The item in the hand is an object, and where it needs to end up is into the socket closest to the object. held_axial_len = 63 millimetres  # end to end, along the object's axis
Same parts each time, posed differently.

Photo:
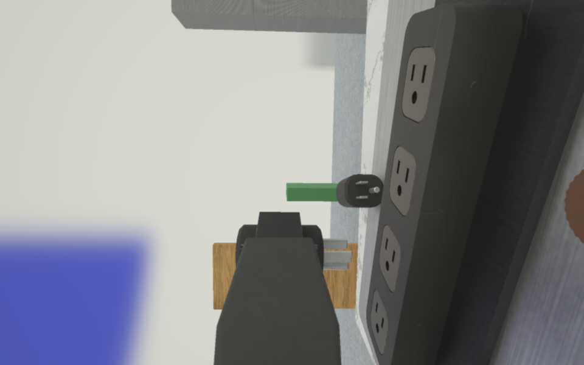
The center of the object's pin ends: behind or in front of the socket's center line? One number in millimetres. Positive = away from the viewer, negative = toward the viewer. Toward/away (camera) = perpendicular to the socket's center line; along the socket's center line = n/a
0
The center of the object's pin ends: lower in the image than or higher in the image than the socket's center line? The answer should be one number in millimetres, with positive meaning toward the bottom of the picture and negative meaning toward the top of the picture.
0
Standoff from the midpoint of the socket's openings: 24 mm

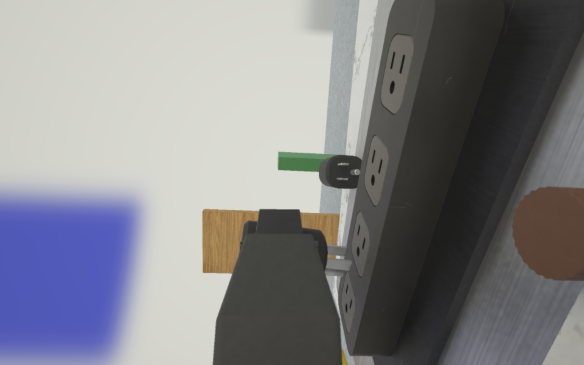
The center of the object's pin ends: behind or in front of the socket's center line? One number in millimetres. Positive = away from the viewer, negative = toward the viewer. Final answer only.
4
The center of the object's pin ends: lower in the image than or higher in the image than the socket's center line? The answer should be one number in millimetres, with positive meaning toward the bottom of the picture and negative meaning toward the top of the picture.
13
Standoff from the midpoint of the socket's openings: 8 mm

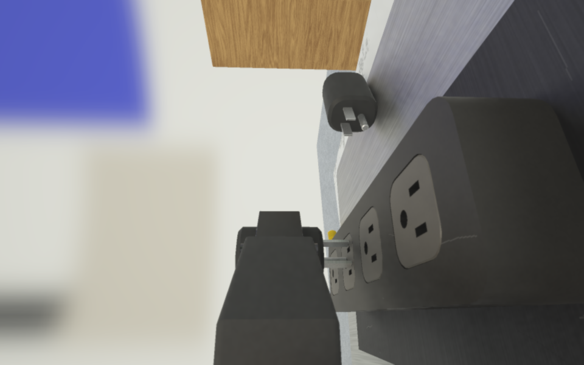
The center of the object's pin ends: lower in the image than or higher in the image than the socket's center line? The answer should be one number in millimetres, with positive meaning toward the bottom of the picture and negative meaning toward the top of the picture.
-3
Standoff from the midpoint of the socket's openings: 0 mm

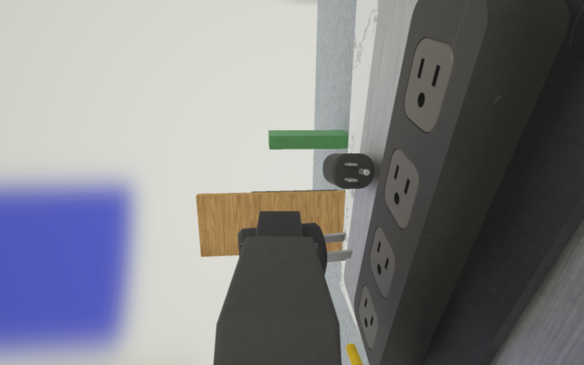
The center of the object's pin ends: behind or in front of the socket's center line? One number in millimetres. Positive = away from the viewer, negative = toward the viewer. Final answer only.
14
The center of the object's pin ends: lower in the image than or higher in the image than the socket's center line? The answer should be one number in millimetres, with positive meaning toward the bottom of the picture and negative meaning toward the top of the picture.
-7
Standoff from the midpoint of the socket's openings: 15 mm

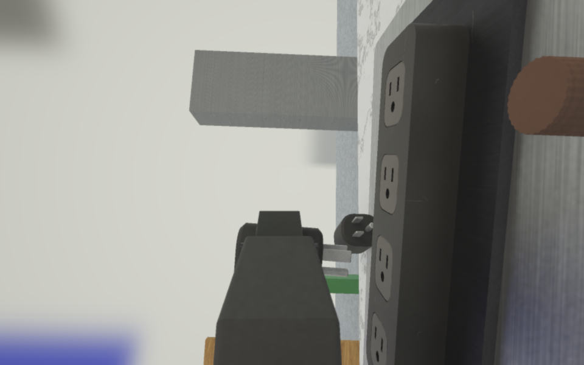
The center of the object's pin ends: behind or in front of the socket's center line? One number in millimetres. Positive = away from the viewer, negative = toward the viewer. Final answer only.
-1
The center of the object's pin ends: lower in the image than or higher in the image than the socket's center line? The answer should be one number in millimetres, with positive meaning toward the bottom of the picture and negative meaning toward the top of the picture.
-2
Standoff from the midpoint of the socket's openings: 20 mm

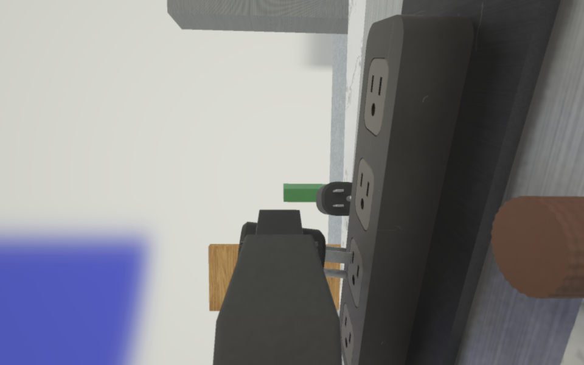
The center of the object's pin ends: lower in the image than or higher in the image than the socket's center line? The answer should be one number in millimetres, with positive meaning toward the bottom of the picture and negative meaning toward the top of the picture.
-4
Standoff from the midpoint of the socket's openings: 3 mm
